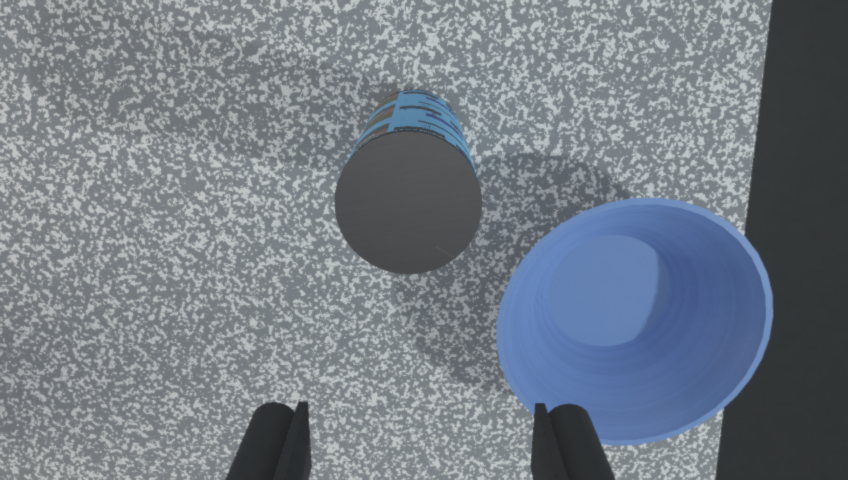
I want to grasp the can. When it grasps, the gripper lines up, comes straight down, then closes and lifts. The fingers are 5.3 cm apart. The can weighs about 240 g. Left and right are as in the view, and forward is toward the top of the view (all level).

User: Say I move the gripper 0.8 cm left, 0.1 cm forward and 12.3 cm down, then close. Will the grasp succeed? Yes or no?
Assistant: No

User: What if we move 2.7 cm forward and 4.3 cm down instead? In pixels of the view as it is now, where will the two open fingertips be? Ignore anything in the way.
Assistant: (329, 262) and (513, 263)

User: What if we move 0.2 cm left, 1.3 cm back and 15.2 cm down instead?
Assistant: (360, 259) and (474, 260)
